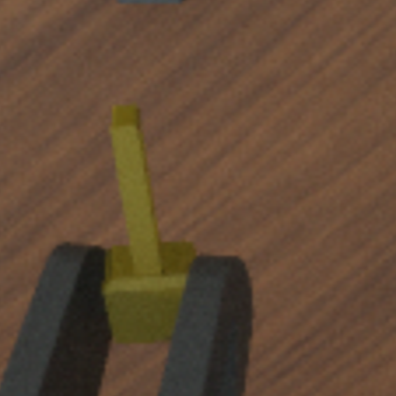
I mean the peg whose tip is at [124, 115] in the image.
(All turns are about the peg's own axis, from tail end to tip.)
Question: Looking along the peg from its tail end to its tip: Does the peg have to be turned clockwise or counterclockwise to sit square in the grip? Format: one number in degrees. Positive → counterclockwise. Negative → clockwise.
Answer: 18

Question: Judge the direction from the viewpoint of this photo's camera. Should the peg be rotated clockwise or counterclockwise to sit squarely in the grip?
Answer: Clockwise

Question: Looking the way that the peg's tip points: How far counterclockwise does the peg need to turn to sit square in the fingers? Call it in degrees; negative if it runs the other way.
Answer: 18
